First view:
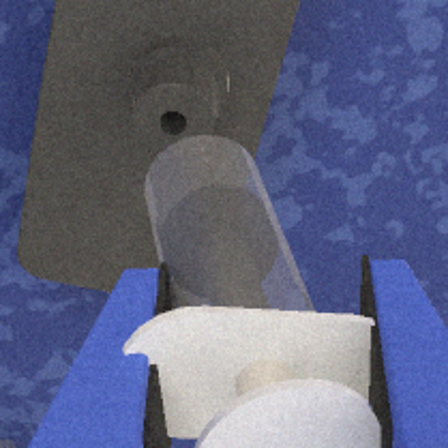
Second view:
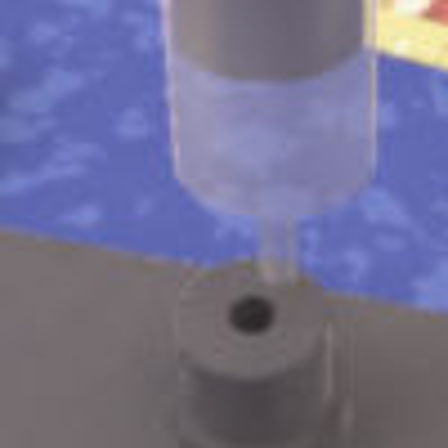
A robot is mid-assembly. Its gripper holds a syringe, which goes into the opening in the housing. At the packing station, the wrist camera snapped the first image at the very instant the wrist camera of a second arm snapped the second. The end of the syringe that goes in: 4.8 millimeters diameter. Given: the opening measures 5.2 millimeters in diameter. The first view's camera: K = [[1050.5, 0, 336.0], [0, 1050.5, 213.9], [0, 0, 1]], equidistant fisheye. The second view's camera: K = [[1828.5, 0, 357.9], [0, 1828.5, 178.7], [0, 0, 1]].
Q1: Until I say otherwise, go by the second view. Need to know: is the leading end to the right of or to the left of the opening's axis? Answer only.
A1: Right
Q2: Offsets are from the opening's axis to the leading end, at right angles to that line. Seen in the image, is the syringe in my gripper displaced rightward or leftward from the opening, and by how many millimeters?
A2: Rightward, 3 mm
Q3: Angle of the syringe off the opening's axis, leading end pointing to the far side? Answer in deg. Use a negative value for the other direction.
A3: -11.7
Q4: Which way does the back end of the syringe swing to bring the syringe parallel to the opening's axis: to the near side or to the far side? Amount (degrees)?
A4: Near side, 11.7°
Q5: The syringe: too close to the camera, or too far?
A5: Too far
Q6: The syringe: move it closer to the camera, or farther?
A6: Closer
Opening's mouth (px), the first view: [173, 123]
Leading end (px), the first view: [189, 144]
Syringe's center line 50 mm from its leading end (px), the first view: [239, 305]
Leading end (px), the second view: [279, 273]
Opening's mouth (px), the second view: [252, 314]
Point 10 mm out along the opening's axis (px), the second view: [247, 254]
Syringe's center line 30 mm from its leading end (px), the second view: [270, 32]
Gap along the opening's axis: 3 mm
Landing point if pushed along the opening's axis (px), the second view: [280, 291]
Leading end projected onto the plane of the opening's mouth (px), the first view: [189, 136]
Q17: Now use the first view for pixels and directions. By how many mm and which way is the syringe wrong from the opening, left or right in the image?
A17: 4 mm right
